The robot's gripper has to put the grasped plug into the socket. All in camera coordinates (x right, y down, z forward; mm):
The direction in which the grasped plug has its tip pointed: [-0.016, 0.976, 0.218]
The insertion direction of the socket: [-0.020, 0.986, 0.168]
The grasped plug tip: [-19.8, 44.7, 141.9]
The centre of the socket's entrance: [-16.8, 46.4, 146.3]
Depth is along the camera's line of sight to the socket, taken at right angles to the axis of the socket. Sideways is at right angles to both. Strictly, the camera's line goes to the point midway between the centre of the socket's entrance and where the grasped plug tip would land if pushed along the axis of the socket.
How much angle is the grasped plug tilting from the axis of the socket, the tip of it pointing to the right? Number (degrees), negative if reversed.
1
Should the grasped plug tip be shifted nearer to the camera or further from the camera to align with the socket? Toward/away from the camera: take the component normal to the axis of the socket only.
Further
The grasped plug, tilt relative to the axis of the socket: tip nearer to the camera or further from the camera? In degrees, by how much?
Further, 3°
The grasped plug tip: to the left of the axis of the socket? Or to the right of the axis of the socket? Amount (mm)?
Left, 3.5 mm
